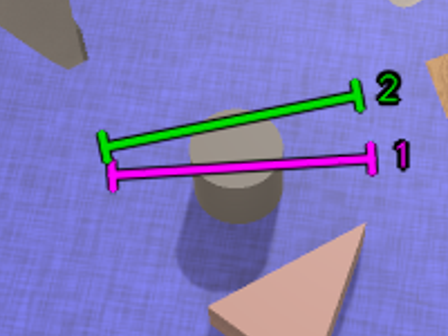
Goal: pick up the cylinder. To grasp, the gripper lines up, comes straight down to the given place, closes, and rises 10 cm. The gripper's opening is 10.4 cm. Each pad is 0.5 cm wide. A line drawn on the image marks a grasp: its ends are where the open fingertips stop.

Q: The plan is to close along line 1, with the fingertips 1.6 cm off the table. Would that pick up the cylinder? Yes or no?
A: Yes
